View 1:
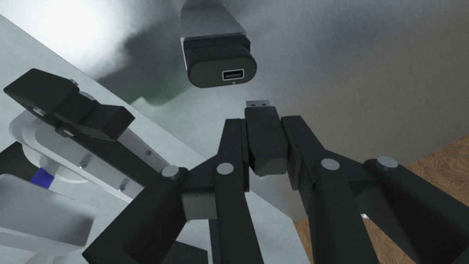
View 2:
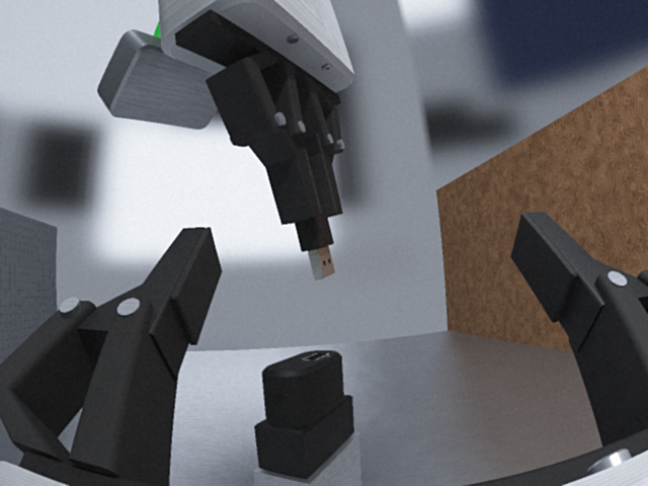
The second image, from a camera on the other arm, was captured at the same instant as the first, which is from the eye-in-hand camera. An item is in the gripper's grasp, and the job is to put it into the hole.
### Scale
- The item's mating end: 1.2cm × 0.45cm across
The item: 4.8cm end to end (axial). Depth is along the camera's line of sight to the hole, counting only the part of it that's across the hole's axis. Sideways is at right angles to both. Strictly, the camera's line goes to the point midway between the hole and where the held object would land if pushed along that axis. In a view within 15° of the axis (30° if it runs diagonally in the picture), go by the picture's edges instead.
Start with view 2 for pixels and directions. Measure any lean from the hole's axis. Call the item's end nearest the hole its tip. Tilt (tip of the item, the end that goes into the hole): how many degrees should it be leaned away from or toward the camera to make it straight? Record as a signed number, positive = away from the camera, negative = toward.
-7°

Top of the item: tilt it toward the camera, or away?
Away

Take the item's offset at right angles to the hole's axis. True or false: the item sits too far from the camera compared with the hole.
True

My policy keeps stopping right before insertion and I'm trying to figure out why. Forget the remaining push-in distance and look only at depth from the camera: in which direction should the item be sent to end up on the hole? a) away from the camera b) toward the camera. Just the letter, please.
b

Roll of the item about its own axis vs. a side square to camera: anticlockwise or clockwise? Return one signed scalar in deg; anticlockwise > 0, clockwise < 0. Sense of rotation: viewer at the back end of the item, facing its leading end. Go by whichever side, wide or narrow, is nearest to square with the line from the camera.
-25

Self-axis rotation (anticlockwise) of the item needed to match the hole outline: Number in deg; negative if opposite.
-1

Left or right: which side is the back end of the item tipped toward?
Left

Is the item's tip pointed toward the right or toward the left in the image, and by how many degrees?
Toward the right, 11°
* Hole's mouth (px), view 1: (233, 74)
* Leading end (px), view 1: (257, 104)
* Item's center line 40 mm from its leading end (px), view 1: (267, 152)
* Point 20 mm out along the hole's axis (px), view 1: (240, 89)
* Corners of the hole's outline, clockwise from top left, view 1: (223, 72), (243, 69), (243, 77), (223, 79)
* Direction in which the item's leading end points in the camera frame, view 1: [0.00, -0.54, 0.84]
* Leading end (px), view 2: (325, 276)
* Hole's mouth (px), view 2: (316, 356)
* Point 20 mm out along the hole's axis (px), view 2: (313, 306)
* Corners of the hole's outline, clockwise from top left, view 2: (303, 359), (317, 353), (328, 353), (314, 360)
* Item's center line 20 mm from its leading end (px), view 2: (313, 229)
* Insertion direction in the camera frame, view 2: [0.06, 0.99, -0.12]
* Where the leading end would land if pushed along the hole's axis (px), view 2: (329, 353)
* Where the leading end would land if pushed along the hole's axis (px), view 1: (243, 77)

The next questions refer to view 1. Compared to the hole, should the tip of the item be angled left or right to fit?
Left.

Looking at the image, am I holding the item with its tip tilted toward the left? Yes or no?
No
